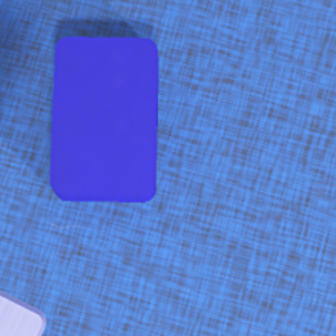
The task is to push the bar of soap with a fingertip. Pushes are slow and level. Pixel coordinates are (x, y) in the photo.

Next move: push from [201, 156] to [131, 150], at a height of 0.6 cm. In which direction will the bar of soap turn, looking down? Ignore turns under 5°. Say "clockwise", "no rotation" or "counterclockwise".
clockwise
